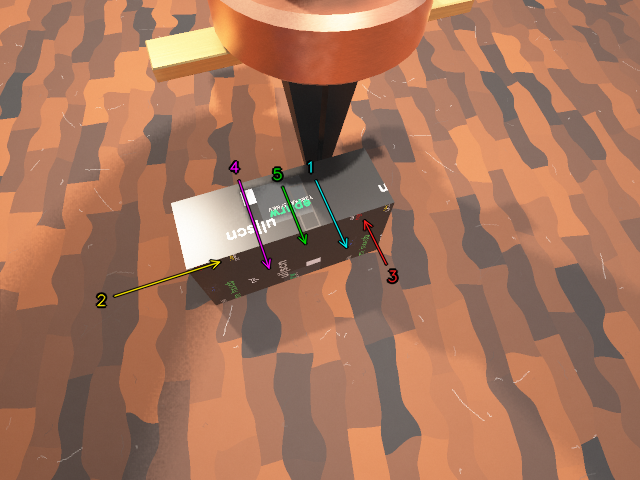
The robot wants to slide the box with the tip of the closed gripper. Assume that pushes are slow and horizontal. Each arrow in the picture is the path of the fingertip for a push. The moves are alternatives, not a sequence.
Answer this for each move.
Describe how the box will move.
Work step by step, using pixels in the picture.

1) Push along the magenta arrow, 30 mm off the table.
Center of mass: [287, 229]
Path: [239, 180] to [268, 267]
Looking along the push, its line passes 16 mm right of the center of mass.
Pushing on the right turns it counterclockwise.
Answer: It slides, and turns counterclockwise by about 40° (seen from above).

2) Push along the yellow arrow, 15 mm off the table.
Center of mass: [287, 229]
Path: [114, 296] to [219, 262]
The line of the push goes through the center of mass.
That leaves almost no lever to turn it.
Answer: It slides along with almost no turn.
